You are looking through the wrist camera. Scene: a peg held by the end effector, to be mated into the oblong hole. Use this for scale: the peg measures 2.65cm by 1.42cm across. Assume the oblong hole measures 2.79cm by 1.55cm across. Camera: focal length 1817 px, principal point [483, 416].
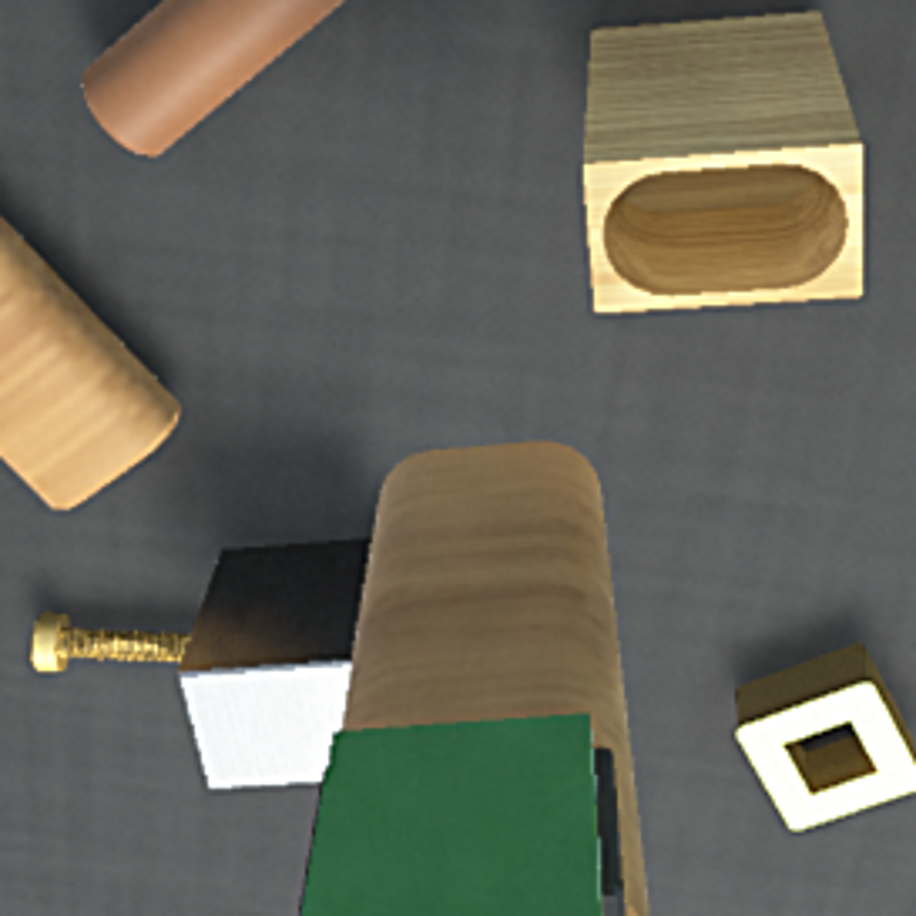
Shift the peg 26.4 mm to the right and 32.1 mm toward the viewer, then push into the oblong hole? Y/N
No. Tilt the peg's back end 3 degrees to the left and 8 degrees away from the viewer, pivoting on its tip. Then make that move, and push it straight in.
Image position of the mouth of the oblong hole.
[724, 231]
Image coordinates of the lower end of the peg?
[490, 496]
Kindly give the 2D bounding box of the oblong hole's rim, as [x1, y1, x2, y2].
[602, 163, 847, 295]
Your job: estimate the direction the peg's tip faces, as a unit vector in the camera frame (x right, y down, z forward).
[0.02, -0.35, 0.93]
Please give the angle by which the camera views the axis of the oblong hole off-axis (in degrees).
23 degrees
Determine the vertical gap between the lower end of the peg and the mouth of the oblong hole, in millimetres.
7.0 mm
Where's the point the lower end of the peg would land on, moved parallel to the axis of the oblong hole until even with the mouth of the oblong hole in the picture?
[494, 466]
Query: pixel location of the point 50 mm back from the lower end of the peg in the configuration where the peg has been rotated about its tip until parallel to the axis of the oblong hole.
[454, 768]
